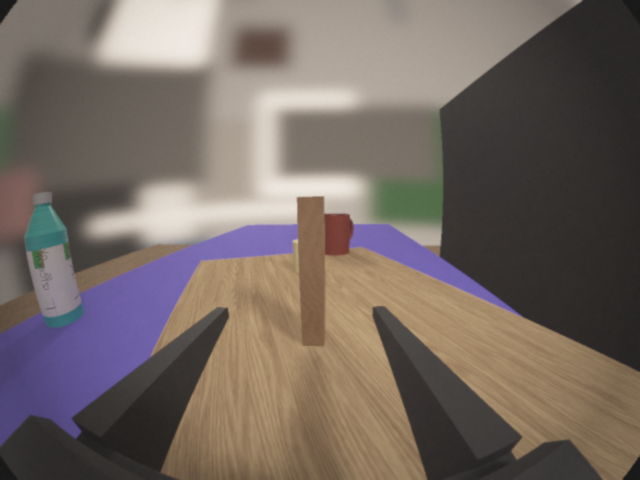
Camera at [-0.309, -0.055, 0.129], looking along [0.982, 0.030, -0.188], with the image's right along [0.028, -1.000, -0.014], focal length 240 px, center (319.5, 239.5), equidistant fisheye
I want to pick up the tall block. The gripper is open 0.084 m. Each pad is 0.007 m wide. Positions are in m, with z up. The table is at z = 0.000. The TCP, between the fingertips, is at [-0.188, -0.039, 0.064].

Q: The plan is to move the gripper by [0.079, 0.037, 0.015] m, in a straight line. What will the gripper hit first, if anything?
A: The tall block

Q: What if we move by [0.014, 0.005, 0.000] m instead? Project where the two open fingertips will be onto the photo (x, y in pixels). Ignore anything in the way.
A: [229, 301] and [360, 300]
